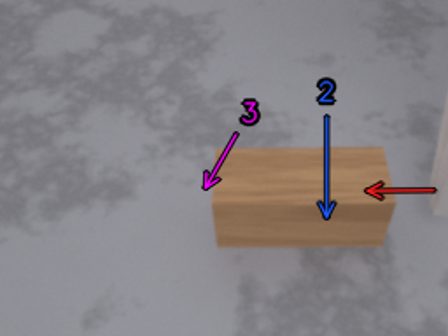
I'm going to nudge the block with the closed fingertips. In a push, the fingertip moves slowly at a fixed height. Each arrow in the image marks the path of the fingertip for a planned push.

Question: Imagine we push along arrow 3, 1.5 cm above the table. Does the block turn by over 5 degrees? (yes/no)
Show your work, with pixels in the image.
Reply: The push goes from [236, 133] to [205, 187].
In the image, it goes mostly down.
The center of mass is at [299, 197]. Projected to the push's height, it's at [299, 192].
The push's line passes left of the center of mass.
Pushing down, left of the center of mass, turns it counterclockwise.
Answer: yes
